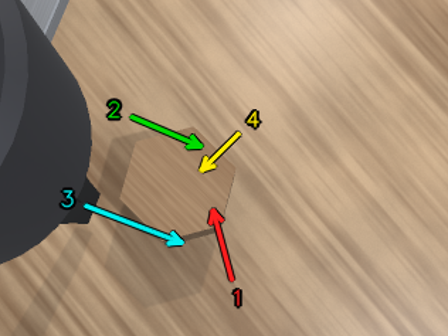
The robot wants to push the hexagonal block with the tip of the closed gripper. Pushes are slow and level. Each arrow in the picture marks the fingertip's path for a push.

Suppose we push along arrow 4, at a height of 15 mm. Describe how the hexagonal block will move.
It slides along with almost no turn.
